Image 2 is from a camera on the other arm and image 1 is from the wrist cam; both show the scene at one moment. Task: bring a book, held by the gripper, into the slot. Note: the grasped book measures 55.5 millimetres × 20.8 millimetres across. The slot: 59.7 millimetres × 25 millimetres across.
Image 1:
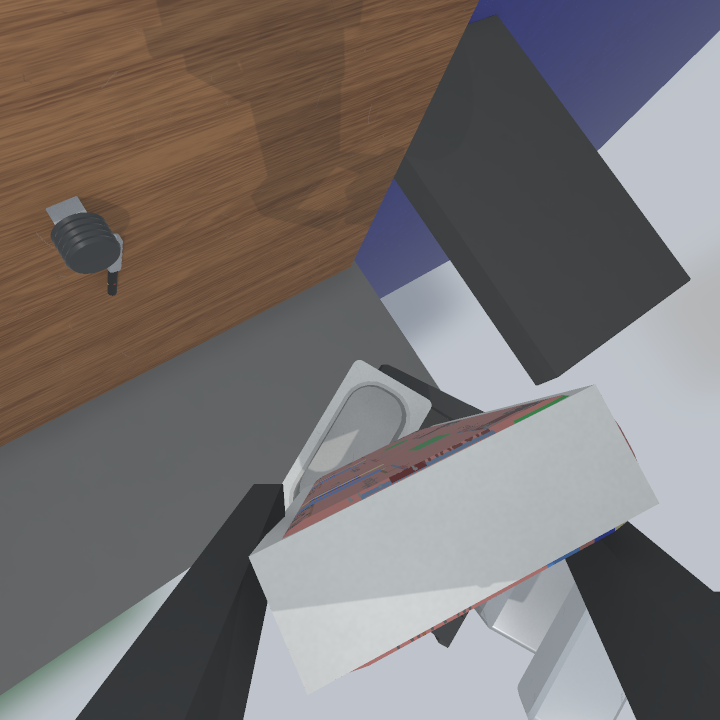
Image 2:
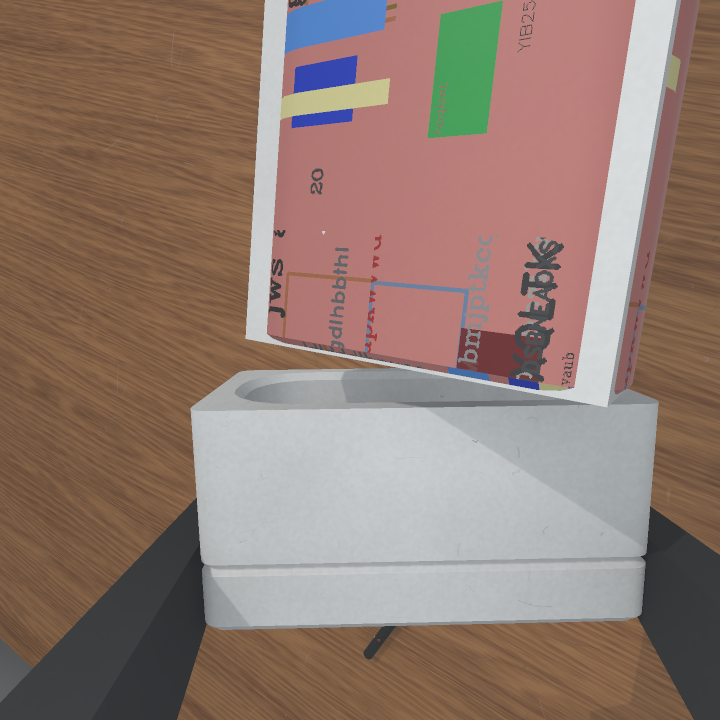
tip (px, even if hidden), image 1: [381, 478]
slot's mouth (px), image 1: [350, 457]
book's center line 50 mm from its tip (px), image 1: [398, 488]
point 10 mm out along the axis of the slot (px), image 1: [349, 460]
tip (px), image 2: [423, 361]
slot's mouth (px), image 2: [414, 384]
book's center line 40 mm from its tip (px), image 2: [455, 75]
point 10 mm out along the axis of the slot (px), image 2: [414, 328]
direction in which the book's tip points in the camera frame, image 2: [-0.09, 0.98, 0.15]
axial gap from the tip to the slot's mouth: 6.2 mm
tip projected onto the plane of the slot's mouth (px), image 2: [423, 401]
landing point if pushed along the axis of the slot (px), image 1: [380, 476]
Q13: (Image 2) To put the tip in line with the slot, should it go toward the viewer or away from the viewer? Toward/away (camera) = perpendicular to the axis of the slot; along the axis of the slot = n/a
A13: away
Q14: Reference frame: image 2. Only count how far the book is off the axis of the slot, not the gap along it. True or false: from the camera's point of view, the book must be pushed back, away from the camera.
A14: True
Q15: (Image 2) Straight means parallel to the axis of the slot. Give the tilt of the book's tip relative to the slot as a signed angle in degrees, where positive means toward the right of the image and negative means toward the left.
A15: -6°
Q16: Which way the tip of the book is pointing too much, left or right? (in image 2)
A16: It points too much to the left.
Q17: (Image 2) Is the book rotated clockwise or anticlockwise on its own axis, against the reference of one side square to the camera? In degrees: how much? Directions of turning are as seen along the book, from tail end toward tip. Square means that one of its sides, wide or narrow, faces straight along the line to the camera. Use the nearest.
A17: clockwise, 26°
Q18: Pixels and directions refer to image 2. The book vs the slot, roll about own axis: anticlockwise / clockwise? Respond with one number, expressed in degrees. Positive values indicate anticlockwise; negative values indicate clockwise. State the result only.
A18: -34
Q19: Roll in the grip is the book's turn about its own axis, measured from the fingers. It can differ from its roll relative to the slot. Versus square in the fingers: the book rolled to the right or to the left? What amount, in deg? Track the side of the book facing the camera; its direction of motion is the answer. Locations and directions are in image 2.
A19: right, 25°
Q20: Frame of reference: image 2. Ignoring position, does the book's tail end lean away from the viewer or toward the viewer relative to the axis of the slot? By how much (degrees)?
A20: away, 1°
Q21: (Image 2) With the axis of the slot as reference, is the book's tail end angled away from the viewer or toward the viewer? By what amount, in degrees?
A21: away, 1°
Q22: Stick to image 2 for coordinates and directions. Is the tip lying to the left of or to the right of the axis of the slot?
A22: right
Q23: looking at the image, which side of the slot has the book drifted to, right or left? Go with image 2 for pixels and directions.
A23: right
